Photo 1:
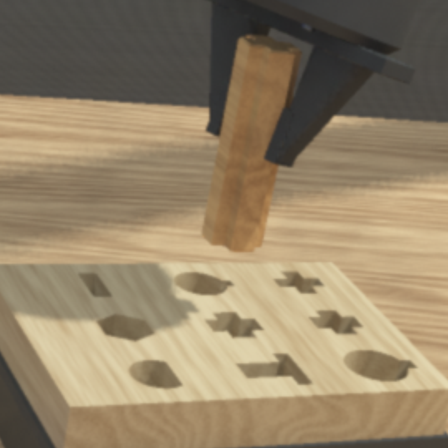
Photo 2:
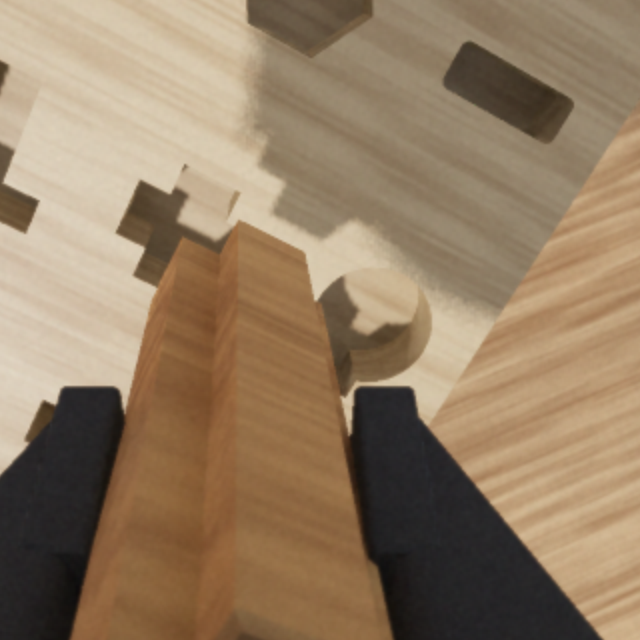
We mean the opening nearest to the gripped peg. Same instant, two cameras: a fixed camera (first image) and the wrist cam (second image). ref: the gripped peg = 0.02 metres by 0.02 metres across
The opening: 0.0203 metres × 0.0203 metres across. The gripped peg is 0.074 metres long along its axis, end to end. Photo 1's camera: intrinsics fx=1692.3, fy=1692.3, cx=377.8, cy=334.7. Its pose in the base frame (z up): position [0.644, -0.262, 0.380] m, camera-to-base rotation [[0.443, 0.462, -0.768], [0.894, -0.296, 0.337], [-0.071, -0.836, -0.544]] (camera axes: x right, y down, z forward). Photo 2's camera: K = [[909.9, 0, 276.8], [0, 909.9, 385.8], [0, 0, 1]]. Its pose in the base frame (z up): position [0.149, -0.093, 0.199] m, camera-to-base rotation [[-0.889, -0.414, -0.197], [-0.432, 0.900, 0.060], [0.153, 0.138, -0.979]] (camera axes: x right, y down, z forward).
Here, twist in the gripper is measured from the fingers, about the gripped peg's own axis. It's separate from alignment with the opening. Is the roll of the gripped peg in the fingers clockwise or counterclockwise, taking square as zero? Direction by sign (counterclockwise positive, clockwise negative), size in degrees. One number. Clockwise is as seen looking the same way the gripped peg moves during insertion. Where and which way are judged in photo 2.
-28

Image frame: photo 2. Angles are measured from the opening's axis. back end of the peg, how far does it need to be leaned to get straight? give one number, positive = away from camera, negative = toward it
-3°

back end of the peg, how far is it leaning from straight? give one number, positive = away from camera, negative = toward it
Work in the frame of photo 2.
+3°

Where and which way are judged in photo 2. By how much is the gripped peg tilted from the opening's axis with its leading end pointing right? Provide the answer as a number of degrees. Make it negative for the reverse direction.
-2

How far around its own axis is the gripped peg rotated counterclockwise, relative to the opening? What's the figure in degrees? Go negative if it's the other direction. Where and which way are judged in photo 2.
0
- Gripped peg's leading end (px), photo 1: (231, 242)
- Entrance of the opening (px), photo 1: (234, 324)
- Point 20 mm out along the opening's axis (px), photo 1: (243, 275)
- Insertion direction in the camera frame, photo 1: [-0.21, 0.89, 0.41]
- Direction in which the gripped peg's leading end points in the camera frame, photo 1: [-0.22, 0.91, 0.36]
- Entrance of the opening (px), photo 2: (185, 235)
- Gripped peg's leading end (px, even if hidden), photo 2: (236, 299)
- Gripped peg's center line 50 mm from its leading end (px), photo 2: (234, 522)
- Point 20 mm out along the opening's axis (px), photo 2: (174, 271)
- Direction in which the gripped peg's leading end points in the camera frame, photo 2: [-0.04, -0.45, 0.89]
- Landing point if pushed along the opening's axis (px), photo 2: (241, 241)
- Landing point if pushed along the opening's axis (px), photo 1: (217, 314)

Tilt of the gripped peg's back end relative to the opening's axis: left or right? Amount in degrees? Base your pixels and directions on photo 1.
Right, 1°
